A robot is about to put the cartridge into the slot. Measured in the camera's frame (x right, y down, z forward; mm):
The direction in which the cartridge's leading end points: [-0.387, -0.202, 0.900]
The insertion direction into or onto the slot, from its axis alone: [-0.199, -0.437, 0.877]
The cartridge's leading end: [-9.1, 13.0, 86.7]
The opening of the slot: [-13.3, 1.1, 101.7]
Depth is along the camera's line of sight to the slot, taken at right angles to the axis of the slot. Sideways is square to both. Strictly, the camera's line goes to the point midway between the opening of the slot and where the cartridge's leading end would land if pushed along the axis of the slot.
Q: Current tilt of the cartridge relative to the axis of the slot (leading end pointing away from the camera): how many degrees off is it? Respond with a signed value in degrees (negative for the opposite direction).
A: 11.7
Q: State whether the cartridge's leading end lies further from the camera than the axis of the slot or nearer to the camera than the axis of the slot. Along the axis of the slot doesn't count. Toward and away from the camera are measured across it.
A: Further
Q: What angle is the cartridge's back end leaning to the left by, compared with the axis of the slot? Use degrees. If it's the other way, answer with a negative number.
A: -12.9
